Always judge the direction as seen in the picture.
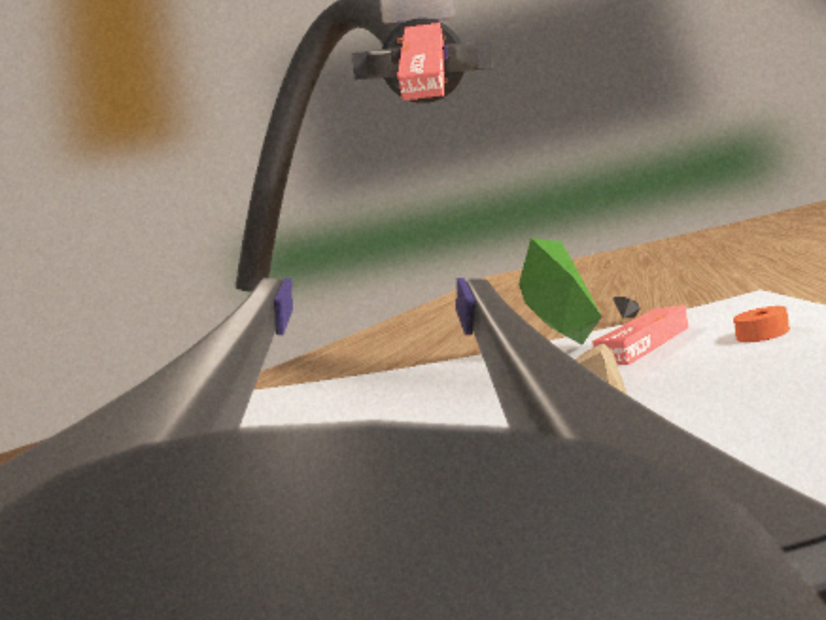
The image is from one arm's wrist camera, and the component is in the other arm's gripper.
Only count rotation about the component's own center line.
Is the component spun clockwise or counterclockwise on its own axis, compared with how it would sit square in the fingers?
Counterclockwise
